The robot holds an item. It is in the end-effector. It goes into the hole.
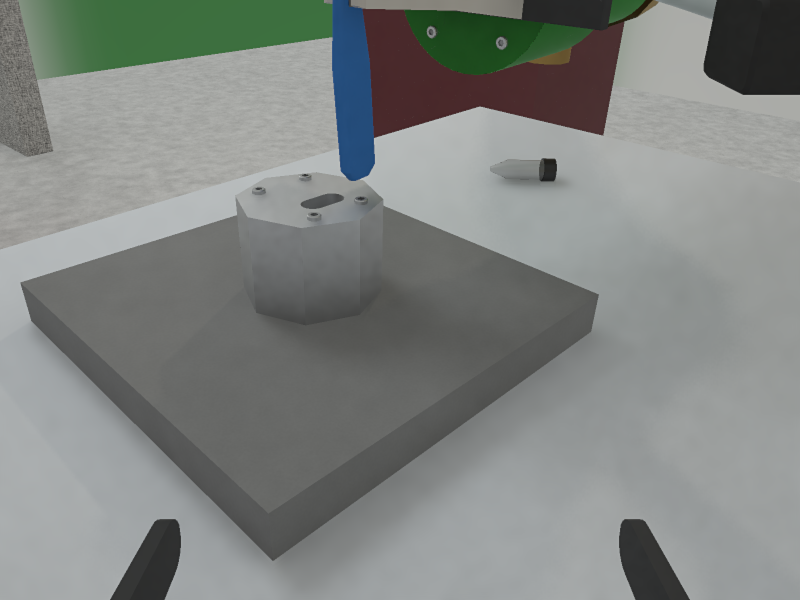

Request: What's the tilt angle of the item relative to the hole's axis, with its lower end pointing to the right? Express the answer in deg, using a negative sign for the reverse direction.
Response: 4

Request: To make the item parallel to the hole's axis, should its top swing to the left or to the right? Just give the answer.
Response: Right

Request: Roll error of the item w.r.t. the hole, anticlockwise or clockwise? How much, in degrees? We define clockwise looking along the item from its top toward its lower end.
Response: Anticlockwise, 1°

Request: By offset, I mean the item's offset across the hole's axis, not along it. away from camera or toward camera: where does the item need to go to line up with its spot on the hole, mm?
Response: toward camera, 7.9 mm

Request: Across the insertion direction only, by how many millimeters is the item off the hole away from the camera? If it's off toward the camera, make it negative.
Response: +7.9 mm

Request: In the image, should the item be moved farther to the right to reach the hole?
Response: No

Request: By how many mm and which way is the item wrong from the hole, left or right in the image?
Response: 13.2 mm right
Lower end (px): (358, 176)
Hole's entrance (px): (322, 201)
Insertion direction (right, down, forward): [-0.03, 0.86, 0.51]
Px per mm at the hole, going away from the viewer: 1.1
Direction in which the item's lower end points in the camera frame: [0.03, 0.84, 0.54]
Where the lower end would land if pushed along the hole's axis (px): (358, 192)
